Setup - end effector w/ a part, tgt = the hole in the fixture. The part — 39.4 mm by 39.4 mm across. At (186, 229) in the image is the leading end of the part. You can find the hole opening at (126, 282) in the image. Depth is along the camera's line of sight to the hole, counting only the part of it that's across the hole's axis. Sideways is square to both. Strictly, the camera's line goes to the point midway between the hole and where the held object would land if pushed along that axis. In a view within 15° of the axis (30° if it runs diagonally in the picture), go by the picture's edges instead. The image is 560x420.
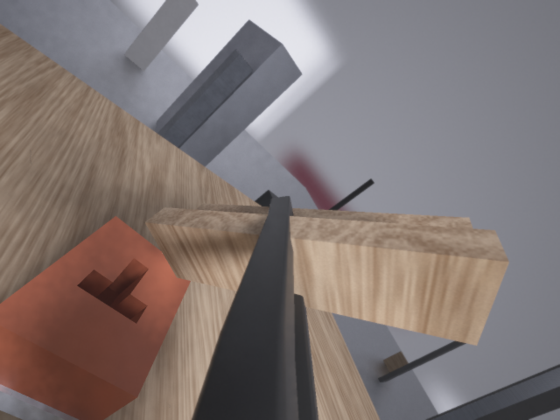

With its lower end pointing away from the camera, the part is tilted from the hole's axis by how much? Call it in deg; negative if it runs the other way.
23

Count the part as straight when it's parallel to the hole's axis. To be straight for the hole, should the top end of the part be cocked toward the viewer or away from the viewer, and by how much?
Away from the viewer, 23°

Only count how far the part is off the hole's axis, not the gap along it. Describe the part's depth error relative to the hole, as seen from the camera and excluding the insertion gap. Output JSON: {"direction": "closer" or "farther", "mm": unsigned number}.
{"direction": "closer", "mm": 1.9}

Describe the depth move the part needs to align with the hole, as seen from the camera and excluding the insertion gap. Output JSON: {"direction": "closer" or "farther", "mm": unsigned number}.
{"direction": "farther", "mm": 1.9}

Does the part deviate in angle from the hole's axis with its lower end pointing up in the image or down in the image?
Up

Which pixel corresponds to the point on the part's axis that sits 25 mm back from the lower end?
(220, 233)

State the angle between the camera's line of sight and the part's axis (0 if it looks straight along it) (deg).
45

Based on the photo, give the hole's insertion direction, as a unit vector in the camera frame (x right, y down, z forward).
[-0.76, 0.60, 0.26]

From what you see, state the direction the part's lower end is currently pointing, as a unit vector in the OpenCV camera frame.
[-0.91, -0.05, 0.42]

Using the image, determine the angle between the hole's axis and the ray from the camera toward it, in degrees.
41

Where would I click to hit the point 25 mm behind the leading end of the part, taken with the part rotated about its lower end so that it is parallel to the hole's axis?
(215, 204)

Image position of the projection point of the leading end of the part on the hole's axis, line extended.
(187, 228)

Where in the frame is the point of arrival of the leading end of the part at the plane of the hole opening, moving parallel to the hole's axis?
(124, 283)
